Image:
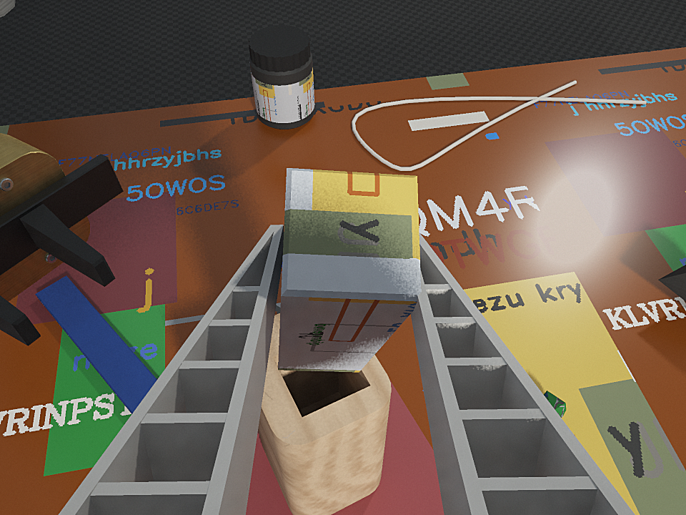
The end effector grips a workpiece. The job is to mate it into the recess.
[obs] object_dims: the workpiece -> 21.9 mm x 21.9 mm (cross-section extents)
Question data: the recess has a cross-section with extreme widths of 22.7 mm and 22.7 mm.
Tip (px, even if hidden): (319, 331)
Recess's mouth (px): (320, 371)
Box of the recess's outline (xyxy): [272, 329, 370, 417]
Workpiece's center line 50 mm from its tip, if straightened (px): (310, 202)
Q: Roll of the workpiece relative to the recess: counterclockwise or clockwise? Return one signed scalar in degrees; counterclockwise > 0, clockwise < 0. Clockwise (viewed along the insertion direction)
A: -26
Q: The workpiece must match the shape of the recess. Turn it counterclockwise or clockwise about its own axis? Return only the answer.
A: Counterclockwise
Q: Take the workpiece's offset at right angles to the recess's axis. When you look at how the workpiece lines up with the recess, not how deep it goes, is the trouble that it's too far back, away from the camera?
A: No
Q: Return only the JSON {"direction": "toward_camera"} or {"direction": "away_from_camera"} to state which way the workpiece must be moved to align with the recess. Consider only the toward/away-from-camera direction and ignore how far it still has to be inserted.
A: {"direction": "away_from_camera"}
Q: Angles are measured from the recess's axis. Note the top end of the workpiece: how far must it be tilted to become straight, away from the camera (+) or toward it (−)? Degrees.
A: 21°
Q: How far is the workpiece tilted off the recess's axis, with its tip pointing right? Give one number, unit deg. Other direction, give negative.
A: -5
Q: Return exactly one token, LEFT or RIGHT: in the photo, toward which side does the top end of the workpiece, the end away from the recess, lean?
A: RIGHT
